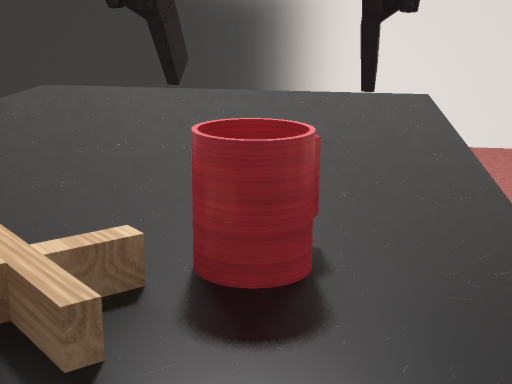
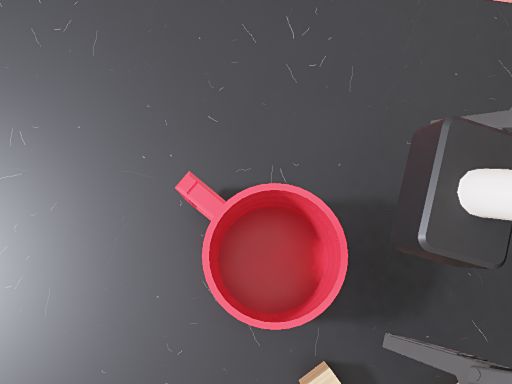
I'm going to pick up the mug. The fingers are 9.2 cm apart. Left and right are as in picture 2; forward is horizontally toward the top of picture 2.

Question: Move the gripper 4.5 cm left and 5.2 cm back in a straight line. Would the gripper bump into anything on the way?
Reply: No.
